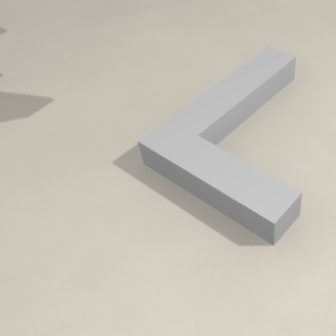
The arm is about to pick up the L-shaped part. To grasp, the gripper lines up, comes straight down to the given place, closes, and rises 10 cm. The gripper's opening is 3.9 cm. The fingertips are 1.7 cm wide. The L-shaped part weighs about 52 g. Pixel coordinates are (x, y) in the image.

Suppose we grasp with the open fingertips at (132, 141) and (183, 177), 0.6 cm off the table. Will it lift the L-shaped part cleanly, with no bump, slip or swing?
No
